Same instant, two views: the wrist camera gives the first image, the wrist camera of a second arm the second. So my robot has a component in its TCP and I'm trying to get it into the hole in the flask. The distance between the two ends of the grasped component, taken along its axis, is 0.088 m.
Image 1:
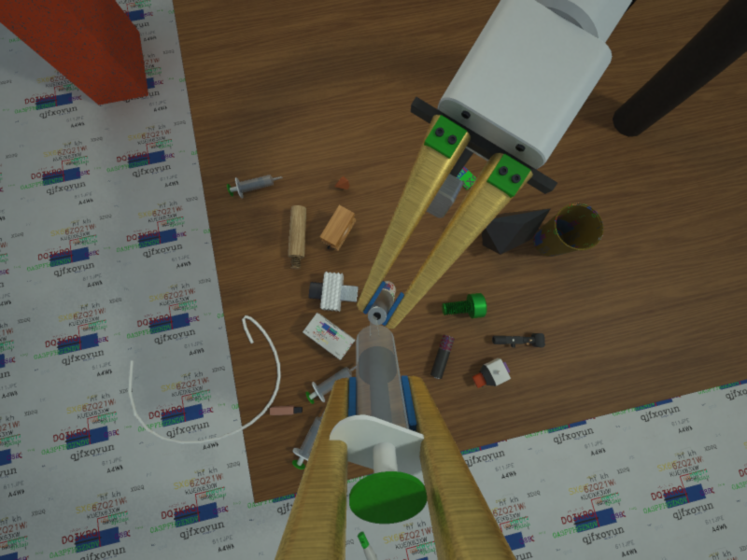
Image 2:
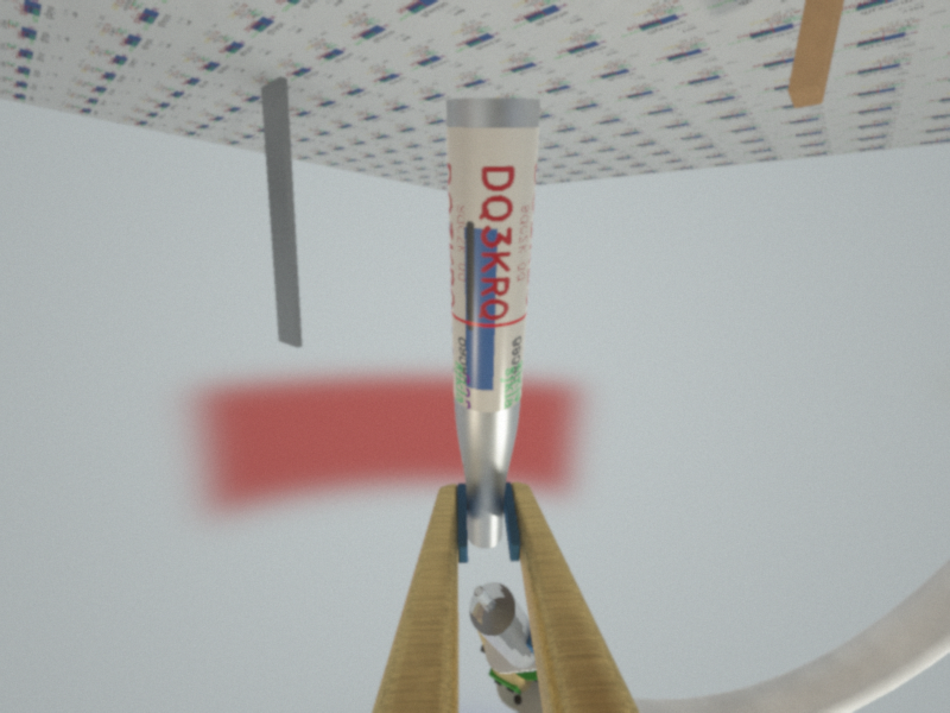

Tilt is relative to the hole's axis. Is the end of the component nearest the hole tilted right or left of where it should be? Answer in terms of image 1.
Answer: left
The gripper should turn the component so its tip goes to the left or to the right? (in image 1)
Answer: So the tip goes to the right.
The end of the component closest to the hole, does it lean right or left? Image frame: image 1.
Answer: It leans left.
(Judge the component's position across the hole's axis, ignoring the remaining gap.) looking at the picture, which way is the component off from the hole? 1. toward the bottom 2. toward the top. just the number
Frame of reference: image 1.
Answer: 2
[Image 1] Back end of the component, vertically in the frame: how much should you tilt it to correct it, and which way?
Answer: 20°, up
